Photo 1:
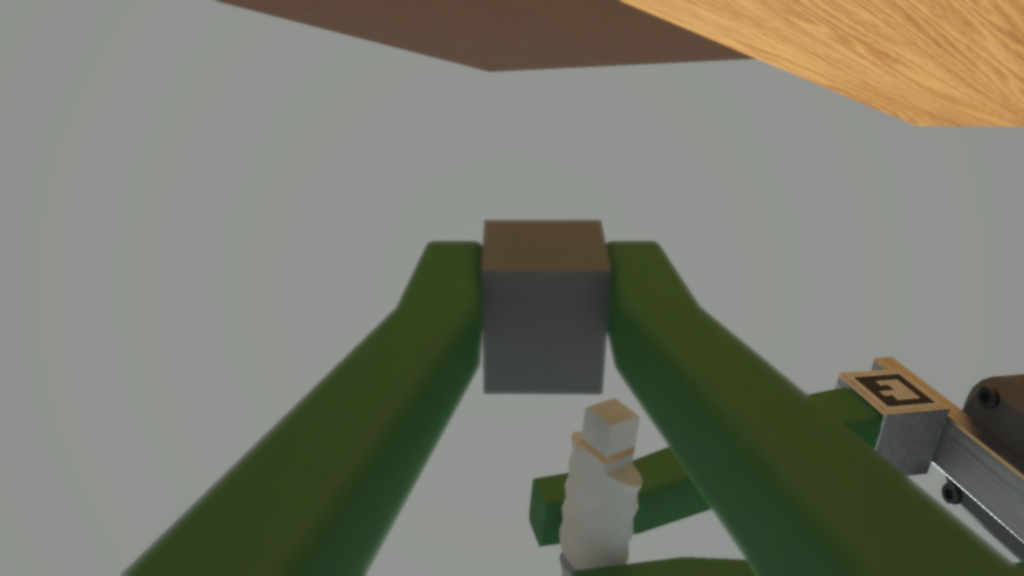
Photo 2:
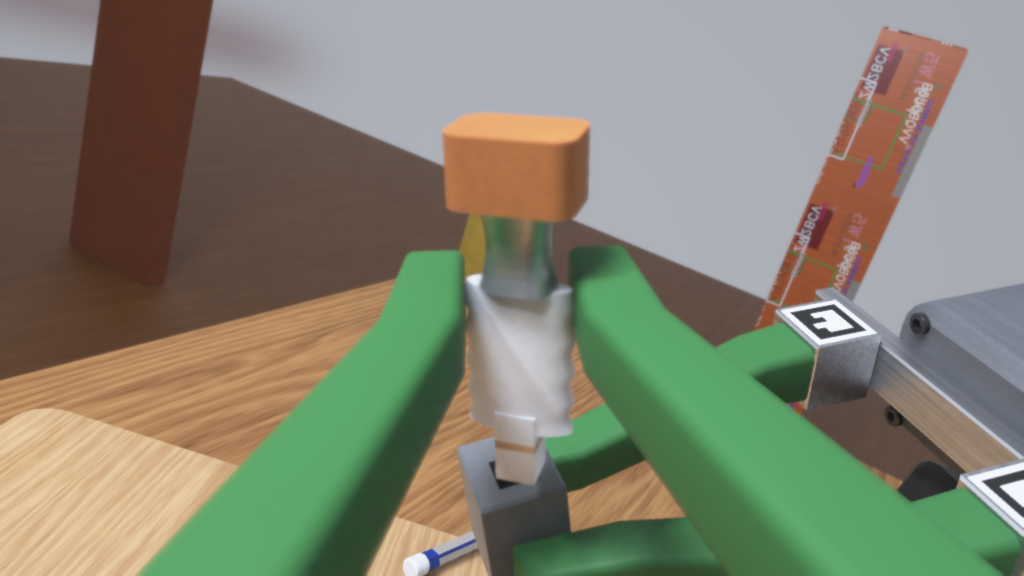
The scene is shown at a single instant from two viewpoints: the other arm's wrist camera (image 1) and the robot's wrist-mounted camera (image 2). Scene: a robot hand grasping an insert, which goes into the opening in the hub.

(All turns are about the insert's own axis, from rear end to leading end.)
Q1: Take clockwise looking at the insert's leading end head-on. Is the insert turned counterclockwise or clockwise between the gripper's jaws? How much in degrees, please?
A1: Counterclockwise, 20°

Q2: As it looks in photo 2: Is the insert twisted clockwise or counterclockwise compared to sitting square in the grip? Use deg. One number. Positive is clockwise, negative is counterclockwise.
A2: +20

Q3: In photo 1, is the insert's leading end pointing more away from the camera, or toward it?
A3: Toward
